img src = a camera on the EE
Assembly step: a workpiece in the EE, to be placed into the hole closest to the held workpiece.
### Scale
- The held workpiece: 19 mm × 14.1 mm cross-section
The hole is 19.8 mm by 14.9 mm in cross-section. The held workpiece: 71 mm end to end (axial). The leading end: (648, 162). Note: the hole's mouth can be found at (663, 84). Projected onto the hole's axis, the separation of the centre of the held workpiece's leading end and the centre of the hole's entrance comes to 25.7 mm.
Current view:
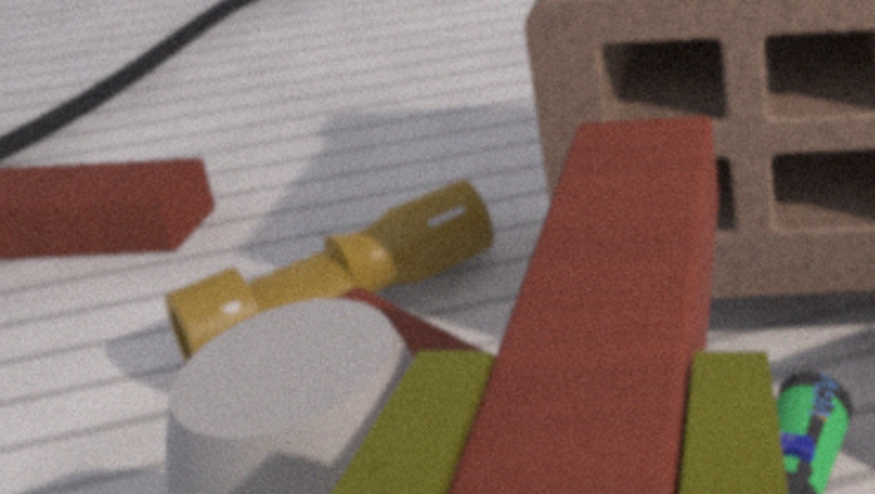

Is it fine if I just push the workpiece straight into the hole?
Yes. It's lined up and straight, so guide it straight in.
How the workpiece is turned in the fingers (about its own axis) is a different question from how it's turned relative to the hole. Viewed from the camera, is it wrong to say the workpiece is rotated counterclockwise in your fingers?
No
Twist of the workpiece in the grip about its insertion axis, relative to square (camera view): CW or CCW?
CCW
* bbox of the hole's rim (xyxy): [598, 39, 726, 128]
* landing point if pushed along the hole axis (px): (664, 85)
